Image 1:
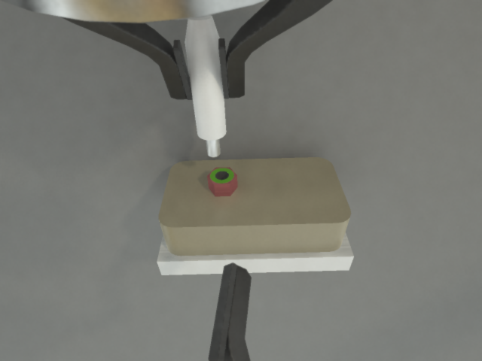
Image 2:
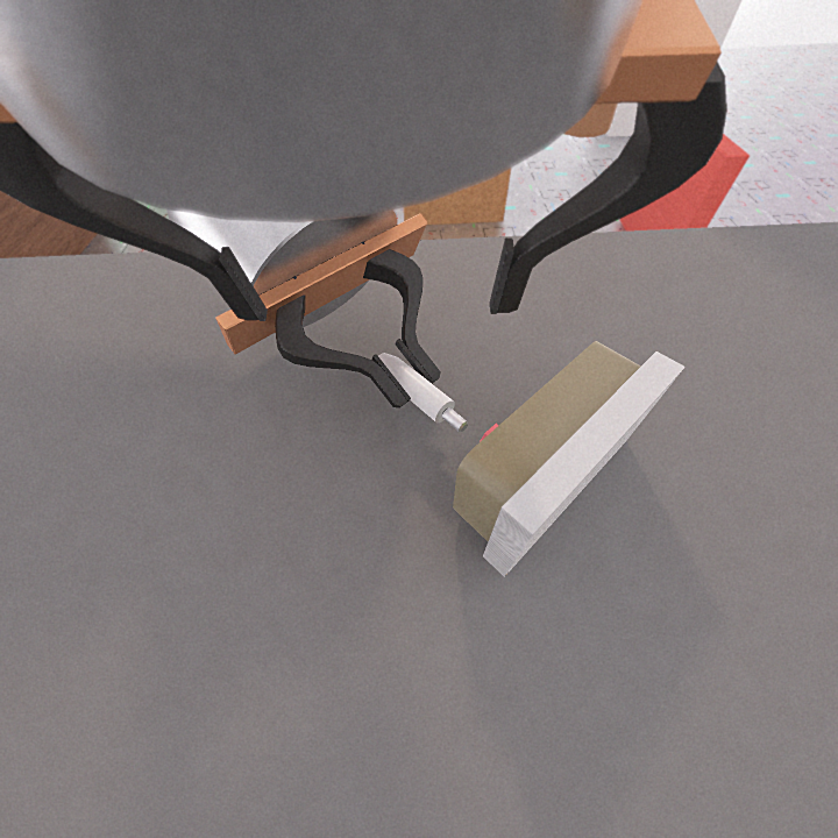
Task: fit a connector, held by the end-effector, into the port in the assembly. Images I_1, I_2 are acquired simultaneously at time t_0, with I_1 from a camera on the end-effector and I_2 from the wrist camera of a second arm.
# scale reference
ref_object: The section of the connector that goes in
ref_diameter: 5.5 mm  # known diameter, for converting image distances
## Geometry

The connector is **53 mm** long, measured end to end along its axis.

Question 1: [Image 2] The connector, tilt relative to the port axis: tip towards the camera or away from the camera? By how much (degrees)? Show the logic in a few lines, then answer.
Tip at (464, 427)
50 mm back along its center line: (385, 362)
If it were straight, that would be at (385, 362)
The difference has a component of 0.0 px towards the camera
At about 1.27 px/mm, that's 0.0 / 1.27 = 0.0 mm
Its tail end leans asin(0.0 / 50) = 0° that way
Answer: 0 degrees
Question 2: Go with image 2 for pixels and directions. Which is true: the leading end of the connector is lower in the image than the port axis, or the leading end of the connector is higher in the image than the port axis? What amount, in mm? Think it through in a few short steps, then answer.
Tip at (464, 427), port at (488, 436)
Gap along the axis ≈ 10.0 mm
Pushed straight in, it lands at (483, 443)
Its miss has a component of 8.6 px down in the image
Scale that way ≈ 2.56 px/mm
Offset = 8.6 / 2.56 = 3.4 mm
Answer: 3.4 mm lower
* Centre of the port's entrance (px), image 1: (222, 175)
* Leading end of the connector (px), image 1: (214, 154)
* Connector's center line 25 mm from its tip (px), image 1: (208, 99)
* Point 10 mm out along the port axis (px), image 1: (220, 157)
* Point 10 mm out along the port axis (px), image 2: (469, 421)
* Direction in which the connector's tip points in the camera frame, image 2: [0.68, 0.59, -0.44]
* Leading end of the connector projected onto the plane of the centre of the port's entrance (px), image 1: (215, 172)
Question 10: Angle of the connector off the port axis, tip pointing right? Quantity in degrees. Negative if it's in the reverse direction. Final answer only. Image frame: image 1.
0
